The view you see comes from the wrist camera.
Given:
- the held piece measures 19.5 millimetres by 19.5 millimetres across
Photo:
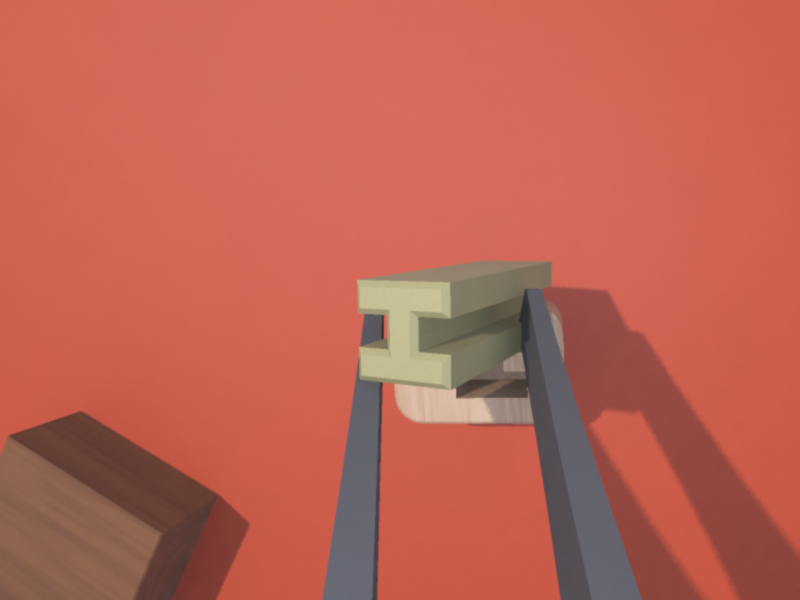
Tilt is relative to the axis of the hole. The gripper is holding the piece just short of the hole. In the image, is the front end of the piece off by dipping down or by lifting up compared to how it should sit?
up
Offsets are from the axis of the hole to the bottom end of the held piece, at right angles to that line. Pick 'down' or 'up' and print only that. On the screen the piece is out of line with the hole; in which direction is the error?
up
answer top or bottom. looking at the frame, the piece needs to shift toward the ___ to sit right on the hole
bottom
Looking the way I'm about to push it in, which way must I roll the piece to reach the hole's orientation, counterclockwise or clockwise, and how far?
Counterclockwise, 3.4°.
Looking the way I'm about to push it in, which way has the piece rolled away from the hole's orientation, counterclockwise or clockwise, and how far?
Clockwise, 3.4°.
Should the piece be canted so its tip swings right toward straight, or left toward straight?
Left
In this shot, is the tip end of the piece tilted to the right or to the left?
It's tilted to the right.
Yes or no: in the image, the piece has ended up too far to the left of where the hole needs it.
No
